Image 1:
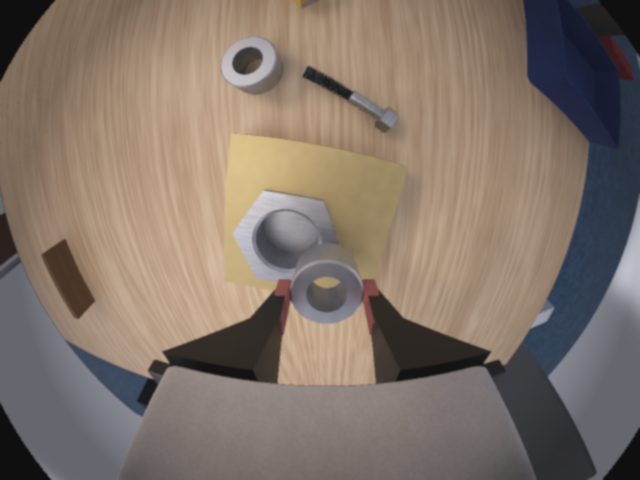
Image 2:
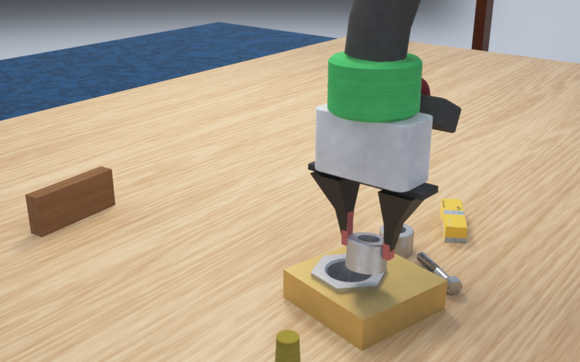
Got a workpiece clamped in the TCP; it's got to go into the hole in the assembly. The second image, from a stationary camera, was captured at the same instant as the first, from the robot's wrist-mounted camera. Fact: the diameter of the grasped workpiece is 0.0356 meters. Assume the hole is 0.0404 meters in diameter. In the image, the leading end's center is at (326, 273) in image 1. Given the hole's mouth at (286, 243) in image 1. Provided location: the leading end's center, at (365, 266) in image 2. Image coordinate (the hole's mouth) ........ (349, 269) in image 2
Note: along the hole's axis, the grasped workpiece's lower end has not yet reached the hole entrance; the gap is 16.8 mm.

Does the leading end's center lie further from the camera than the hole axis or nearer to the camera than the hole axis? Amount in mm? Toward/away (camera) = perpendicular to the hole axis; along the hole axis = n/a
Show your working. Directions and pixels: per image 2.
Image 2: leading end at (365, 266), hole at (349, 269)
Image 1: leading end at (326, 273), hole at (286, 243)
Let g be the gap along the axis, d the offset away from image 2's camera, and s the offset to the right in image 2
s ≈ 14.2 mm
In image 2 it looks 3.4 mm out along the axis: 0.87 g + 0.49 d - 0.01 s = 3.4
In image 1 it looks 27.0 mm across the axis (right is positive): -0.81 d + 0.59 s = 27.0
Solving: g = 17.0 mm, d = -23.0 mm
Answer: Nearer, 23.0 mm

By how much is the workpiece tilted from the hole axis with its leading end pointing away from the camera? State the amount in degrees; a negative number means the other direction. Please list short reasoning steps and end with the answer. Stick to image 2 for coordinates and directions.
If it were straight, the workpiece would be seen about 61° from end-on
It's seen about 69° from end-on
Its rear end leans 69 - 61 = 8° further from the camera, so its leading end points nearer to the camera
Answer: -8
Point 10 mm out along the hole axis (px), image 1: (283, 250)
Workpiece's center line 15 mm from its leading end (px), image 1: (326, 285)
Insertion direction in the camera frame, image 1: [-0.02, -0.43, 0.90]
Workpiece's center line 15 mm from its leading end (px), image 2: (367, 250)
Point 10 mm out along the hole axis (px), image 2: (349, 260)
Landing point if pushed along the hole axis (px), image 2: (364, 283)
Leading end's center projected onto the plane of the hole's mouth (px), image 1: (326, 258)
